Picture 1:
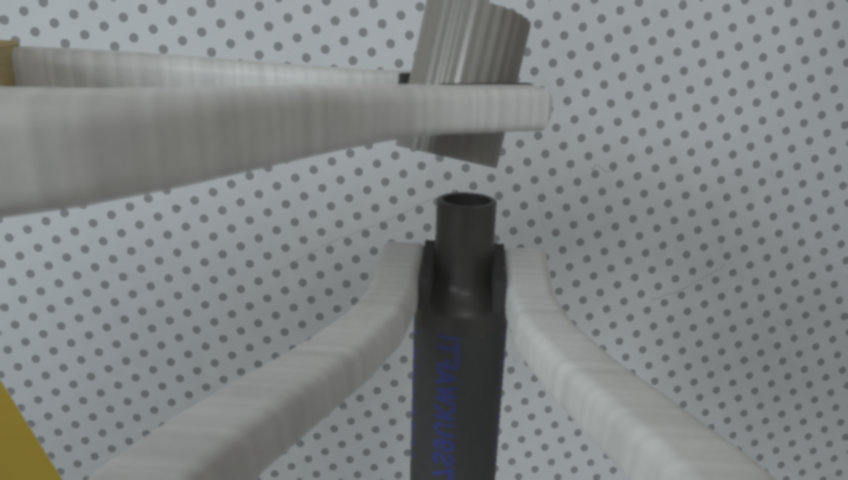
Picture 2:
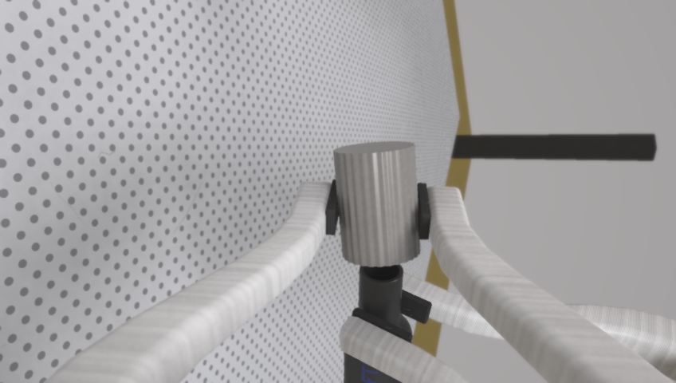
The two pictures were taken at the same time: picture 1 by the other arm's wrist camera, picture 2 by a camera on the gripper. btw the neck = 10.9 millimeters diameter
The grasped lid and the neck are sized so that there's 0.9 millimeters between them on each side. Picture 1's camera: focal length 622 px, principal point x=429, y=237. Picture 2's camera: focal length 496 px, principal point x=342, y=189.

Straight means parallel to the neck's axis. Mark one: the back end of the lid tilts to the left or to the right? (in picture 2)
left
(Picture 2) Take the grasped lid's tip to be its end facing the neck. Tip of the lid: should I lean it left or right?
Left.
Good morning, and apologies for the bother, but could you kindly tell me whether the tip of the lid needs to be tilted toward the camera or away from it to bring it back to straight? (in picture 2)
Away
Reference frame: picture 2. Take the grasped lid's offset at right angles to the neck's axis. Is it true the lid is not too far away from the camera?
Yes
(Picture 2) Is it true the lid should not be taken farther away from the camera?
No
